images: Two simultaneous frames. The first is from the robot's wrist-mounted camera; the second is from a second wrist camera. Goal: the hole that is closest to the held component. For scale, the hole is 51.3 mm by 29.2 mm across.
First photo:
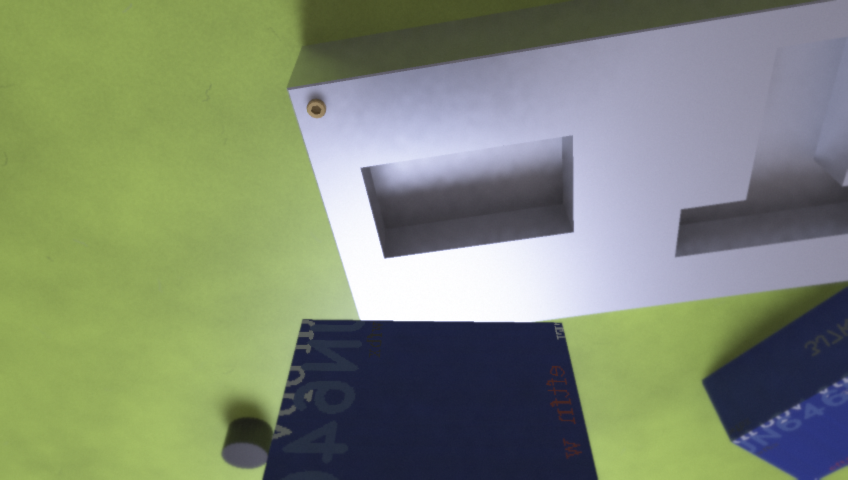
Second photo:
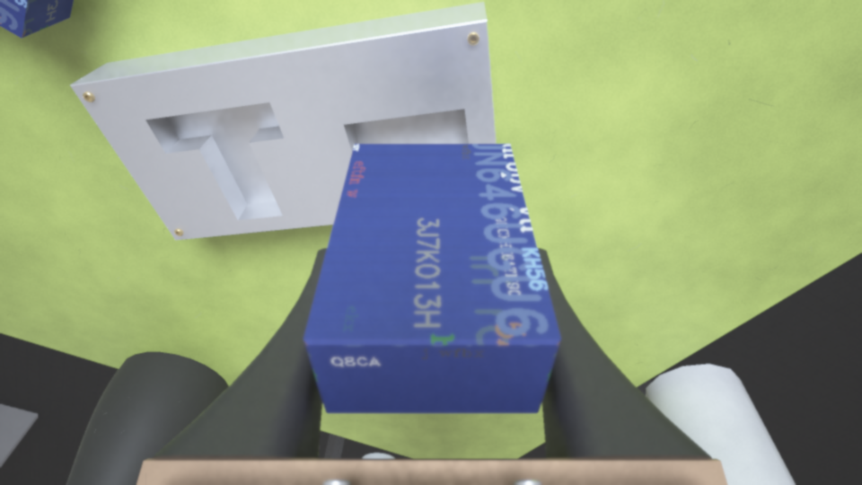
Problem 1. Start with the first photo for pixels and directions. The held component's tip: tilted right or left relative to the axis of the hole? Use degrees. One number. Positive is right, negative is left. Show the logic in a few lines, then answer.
Tip at (431,366)
20 mm back along its center line: (430,450)
If it were straight, that would be at (435,451)
The difference has a component of 4.7 px left
At about 5.46 px/mm, that's 4.7 / 5.46 = 0.9 mm
Its back end leans asin(0.9 / 20) = 3° that way, so its tip points right
Final answer: 3
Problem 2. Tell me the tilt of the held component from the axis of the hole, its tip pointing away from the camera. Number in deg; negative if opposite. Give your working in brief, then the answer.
If it were straight, the held component would be seen about 50° from end-on
It's seen about 49° from end-on
Its back end leans 50 - 49 = 1° toward the camera, so its tip points away from the camera
Final answer: 1
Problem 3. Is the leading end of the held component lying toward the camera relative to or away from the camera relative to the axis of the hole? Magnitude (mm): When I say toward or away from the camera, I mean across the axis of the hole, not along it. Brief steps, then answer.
The first photo: tip at (431,366), hole at (471,201)
The second photo: tip at (432,179), hole at (409,148)
Let g be the gap along the axis, d the offset away from the first photo's camera, and s the offset to the right in the first photo
s ≈ -13.0 mm
In the first photo it looks 32.6 mm out along the axis: 0.57 g + 0.82 d + 0.06 s = 32.6
In the second photo it looks 9.0 mm out along the axis: 0.49 g - 0.84 d + 0.24 s = 9.0
Solving: g = 43.1 mm, d = 10.7 mm
Final answer: 10.7 mm away
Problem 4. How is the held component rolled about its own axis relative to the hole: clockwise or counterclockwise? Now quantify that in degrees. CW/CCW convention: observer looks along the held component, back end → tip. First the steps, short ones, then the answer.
Across its tip, its midline runs from (315,364) to (548,367)
Matched to the hole, that would run from (318,376) to (548,355)
So it's rolled about 9° clockwise
Final answer: 9° clockwise
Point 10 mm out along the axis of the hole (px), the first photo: (475,224)
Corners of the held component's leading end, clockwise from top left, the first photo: (307,319), (556,322), (540,407), (321,404)
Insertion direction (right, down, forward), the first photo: [-0.03, -0.61, 0.79]
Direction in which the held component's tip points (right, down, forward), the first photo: [0.02, -0.60, 0.80]
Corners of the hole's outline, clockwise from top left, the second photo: (343,124), (464,108), (471,170), (361,182)
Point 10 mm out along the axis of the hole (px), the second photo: (407,159)
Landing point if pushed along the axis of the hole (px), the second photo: (436,122)
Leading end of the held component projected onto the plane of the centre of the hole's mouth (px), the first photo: (425,239)
